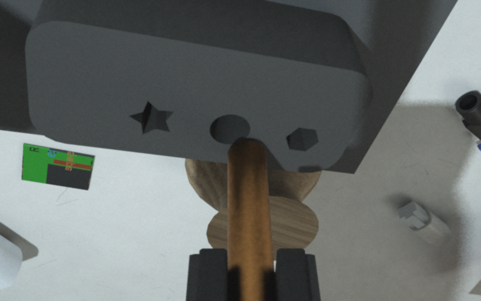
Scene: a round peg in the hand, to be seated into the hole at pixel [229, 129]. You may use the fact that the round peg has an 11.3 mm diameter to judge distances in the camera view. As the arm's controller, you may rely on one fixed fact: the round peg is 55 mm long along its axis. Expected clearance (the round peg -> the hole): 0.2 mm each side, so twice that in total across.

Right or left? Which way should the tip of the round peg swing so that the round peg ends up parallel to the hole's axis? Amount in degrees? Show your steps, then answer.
Tip at (246, 151)
30 mm back along its center line: (249, 235)
If it were straight, that would be at (255, 235)
The difference has a component of 5.5 px left
At about 3.92 px/mm, that's 5.5 / 3.92 = 1.4 mm
Its rear end leans asin(1.4 / 30) = 3° that way, so its tip points right
Answer: left, 3 deg

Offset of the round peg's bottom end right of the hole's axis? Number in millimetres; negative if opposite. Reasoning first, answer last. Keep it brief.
Tip at (246, 151), hole at (229, 129)
Gap along the axis ≈ 1.0 mm
Pushed straight in, it lands at (246, 149)
Its miss has a component of 14.5 px right
Scale that way ≈ 3.42 px/mm
Offset = 14.5 / 3.42 = 4.2 mm
Answer: 4.2

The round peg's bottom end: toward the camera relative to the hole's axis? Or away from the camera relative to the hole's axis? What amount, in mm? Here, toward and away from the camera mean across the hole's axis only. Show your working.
Tip at (246, 151), hole at (229, 129)
Gap along the axis ≈ 1.0 mm
Pushed straight in, it lands at (246, 149)
Its miss has a component of 21.0 px away from the camera
Scale that way ≈ 2.46 px/mm
Offset = 21.0 / 2.46 = 8.5 mm
Answer: away, 8.5 mm

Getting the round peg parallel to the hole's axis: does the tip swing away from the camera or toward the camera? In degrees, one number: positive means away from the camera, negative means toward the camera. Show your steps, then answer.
Tip at (246, 151)
30 mm back along its center line: (249, 235)
If it were straight, that would be at (255, 235)
The difference has a component of 0.2 px toward the camera
At about 2.27 px/mm, that's 0.2 / 2.27 = 0.1 mm
Its rear end leans asin(0.1 / 30) = 0° that way
Answer: 0

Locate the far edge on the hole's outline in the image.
(231, 144)

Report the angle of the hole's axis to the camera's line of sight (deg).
43 deg

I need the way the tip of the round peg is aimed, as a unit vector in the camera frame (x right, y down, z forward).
[-0.01, -0.71, 0.70]
